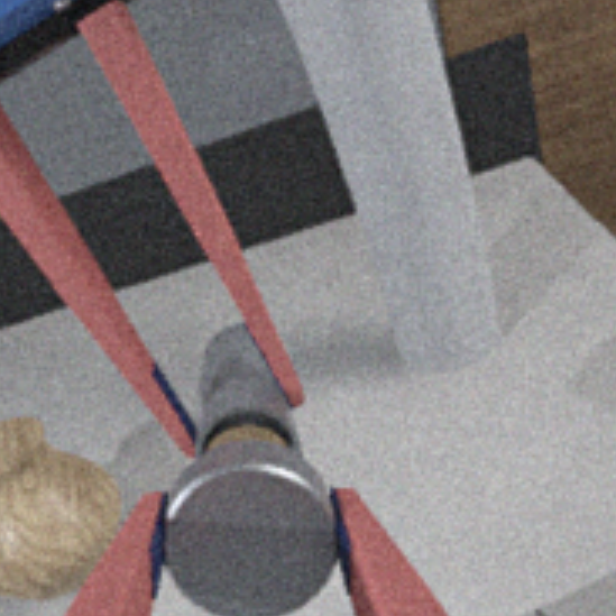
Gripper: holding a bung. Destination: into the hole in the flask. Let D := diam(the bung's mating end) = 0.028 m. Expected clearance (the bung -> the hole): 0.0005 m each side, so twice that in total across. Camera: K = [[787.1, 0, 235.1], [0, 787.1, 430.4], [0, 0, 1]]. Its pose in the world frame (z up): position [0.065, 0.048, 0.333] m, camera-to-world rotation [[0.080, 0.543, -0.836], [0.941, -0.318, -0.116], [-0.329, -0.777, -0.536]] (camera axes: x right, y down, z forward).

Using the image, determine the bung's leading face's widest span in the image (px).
92
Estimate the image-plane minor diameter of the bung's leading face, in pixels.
84
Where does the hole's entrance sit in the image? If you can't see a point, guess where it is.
(248, 456)
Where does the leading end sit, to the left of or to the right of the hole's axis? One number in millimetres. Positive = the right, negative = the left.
-0.3
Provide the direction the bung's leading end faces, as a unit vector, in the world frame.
[-0.97, 0.00, -0.25]
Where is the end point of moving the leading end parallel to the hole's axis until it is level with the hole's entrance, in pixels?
(247, 441)
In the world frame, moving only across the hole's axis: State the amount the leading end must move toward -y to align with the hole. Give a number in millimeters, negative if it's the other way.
1.2
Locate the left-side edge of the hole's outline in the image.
(200, 458)
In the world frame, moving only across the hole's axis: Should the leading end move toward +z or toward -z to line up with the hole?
-z
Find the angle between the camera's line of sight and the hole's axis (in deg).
21
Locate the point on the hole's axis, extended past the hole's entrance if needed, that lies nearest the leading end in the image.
(249, 485)
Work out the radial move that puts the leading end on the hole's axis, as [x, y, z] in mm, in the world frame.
[1.2, -1.2, -4.6]
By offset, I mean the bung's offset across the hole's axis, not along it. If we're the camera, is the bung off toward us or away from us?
toward us
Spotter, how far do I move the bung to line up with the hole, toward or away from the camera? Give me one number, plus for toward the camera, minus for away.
-4.9 mm
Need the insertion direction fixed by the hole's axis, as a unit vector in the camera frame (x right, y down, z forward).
[0.00, -0.34, 0.94]
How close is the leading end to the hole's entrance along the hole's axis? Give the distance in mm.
Hard to tell at this size: probably 18 to 43 mm. A closer look would settle it.
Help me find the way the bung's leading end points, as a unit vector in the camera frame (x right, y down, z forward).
[0.00, -0.34, 0.94]
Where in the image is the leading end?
(247, 469)
